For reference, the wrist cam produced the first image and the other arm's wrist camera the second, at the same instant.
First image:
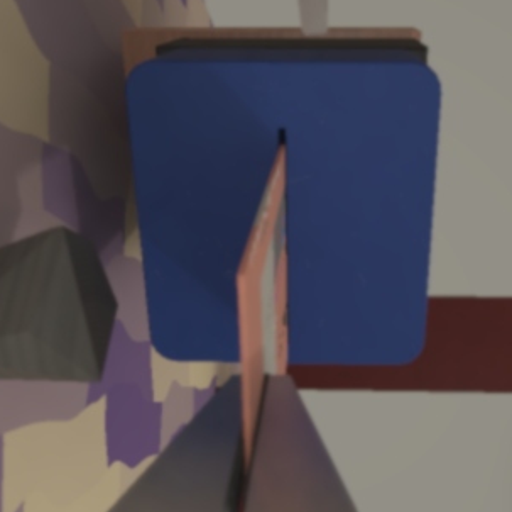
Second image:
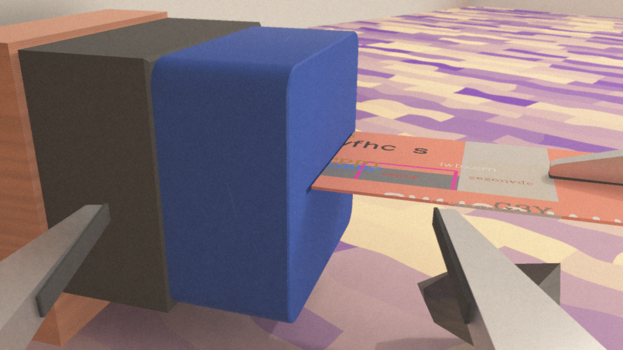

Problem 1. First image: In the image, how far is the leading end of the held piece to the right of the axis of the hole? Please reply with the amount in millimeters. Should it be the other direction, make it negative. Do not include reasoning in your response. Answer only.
0.8
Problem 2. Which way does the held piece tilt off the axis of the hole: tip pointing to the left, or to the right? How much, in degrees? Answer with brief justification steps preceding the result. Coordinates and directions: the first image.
Tip at (284, 256)
50 mm back along its center line: (268, 344)
If it were straight, that would be at (266, 343)
The difference has a component of 1.5 px to the right
At about 5.38 px/mm, that's 1.5 / 5.38 = 0.3 mm
Its rear end leans asin(0.3 / 50) = 0° that way
=> 0°
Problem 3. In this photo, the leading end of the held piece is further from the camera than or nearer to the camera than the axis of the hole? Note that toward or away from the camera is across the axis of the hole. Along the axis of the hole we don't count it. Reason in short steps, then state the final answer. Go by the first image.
The first image: tip at (284, 256), hole at (283, 242)
The second image: tip at (335, 156), hole at (332, 160)
Let g be the gap along the axis, d the offset away from the first image's camera, and s the offset to the right in the first image
s ≈ 0.8 mm
In the first image it looks 3.2 mm out along the axis: 0.31 g + 0.95 d - 0.01 s = 3.2
In the second image it looks 0.9 mm out along the axis: 0.97 g + 0.23 d - 0.03 s = 0.9
Solving: g = 0.2 mm, d = 3.3 mm
=> further
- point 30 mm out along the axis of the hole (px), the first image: (274, 287)
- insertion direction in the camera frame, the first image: [0.03, -0.42, 0.91]
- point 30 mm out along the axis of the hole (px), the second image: (429, 170)
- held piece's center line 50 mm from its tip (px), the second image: (499, 173)
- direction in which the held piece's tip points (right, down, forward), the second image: [-0.96, -0.11, 0.27]
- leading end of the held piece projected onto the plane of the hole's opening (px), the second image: (334, 156)
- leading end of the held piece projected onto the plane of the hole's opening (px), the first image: (284, 255)
